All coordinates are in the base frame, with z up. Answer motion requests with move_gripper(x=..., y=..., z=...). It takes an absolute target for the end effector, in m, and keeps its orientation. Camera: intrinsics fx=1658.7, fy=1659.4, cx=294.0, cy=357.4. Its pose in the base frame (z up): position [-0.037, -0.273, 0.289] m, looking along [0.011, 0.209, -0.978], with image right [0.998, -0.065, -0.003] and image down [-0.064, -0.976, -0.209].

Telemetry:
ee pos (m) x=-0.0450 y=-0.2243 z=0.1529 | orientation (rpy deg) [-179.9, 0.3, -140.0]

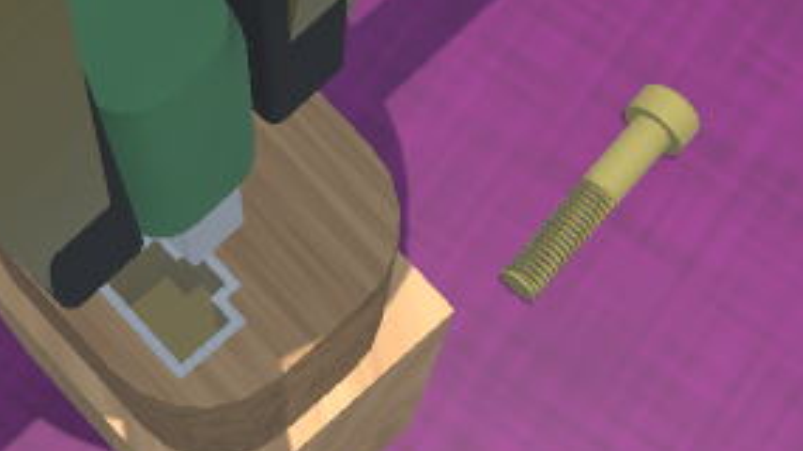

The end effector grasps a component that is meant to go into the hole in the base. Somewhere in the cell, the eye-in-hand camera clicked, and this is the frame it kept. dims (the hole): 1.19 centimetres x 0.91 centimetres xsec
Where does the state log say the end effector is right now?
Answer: x=-0.0450 y=-0.2243 z=0.1529
